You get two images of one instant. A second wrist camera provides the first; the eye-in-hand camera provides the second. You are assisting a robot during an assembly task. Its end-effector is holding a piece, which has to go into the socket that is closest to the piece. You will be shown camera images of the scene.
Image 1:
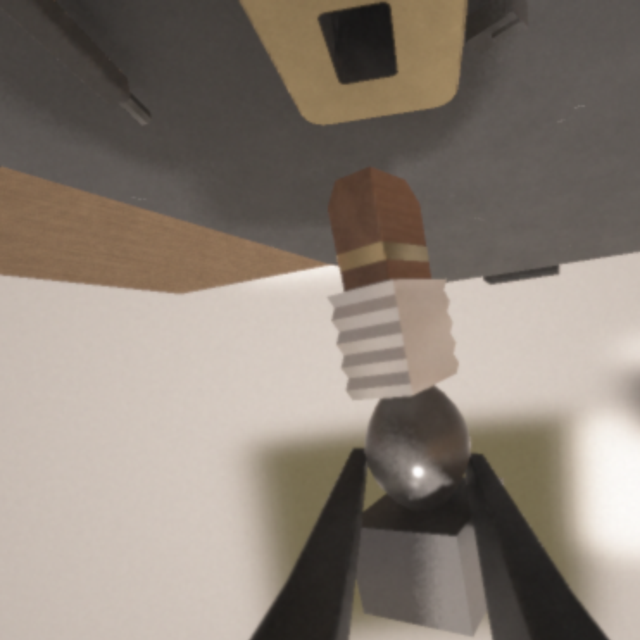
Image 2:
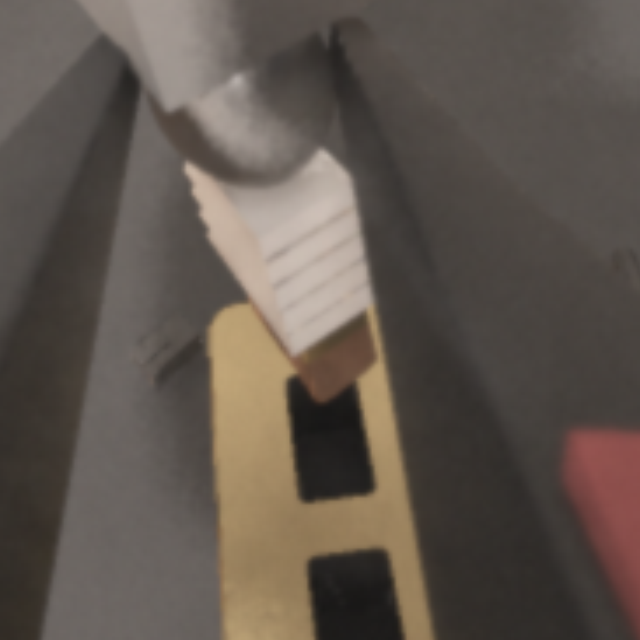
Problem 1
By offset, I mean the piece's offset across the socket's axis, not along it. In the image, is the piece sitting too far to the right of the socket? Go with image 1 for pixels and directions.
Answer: No
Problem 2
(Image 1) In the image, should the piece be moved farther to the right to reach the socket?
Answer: Yes
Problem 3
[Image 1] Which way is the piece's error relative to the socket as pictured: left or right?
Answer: Left
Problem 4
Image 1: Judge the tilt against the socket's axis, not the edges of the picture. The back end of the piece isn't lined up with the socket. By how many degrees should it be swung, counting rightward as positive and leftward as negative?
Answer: -5°
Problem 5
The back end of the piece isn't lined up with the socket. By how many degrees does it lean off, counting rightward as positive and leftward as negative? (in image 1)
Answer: +5°
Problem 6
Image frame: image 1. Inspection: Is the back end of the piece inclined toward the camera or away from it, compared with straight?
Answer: The back end is inclined 3° away from the camera.
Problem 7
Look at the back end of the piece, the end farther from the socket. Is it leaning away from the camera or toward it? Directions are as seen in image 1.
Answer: Away
